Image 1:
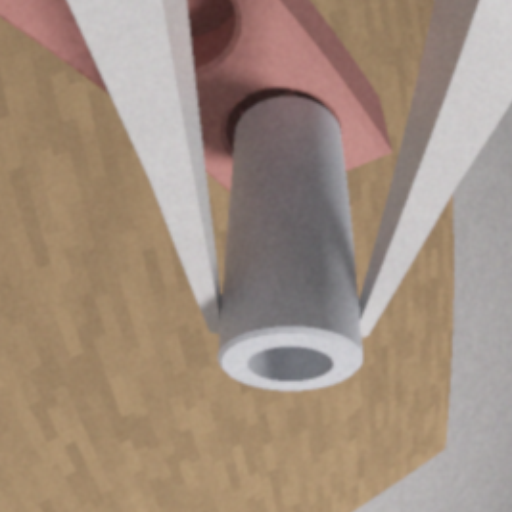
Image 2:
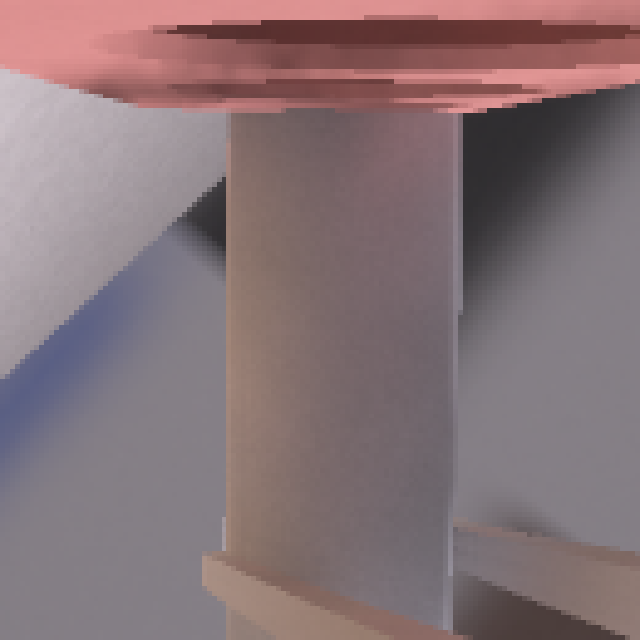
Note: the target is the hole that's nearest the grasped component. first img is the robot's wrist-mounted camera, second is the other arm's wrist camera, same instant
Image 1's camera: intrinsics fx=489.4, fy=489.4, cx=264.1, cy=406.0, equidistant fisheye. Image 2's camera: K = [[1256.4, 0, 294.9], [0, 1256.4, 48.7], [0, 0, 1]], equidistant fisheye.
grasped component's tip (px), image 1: (288, 138)
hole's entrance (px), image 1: (280, 134)
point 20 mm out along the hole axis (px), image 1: (280, 182)
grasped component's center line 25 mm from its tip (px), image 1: (289, 200)
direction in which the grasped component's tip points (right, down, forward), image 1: [0.02, -0.94, 0.33]
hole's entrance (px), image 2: (334, 106)
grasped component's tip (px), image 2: (344, 113)
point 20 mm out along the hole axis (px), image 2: (333, 265)
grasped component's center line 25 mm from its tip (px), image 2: (342, 309)
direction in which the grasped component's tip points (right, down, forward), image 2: [0.01, -1.00, 0.08]
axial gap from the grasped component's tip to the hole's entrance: 0.8 mm
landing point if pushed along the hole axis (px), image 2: (344, 106)
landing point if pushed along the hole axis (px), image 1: (288, 136)
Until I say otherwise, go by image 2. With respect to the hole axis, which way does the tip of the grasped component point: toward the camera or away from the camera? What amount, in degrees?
0°
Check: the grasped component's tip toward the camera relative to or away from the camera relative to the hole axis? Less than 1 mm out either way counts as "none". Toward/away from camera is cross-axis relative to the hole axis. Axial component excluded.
away
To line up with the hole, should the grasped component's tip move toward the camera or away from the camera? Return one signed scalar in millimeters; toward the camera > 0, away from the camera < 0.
+1.7
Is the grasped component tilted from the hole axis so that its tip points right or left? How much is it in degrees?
0°
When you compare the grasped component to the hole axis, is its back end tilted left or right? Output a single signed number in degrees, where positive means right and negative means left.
0
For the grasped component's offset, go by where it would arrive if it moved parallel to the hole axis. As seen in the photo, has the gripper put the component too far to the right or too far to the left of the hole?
It has put it too far to the right.
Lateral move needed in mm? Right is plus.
-1.3 mm
